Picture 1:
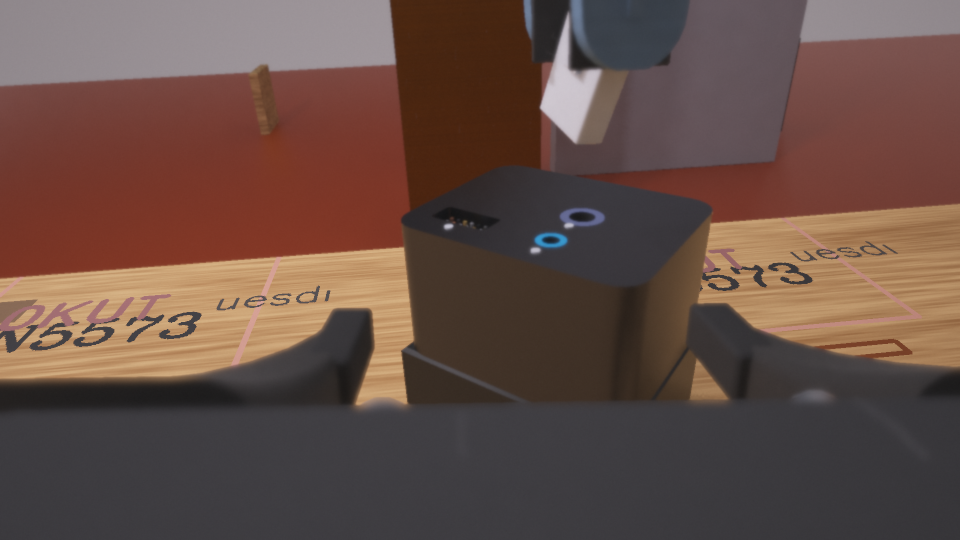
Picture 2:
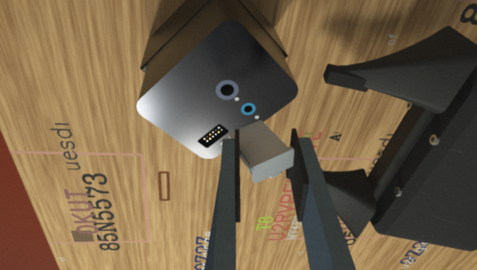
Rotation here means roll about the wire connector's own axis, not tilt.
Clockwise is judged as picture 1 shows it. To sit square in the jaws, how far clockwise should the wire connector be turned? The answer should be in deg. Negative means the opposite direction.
15

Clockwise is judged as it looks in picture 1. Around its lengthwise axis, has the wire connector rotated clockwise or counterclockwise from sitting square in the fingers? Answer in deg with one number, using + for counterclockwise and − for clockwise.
15
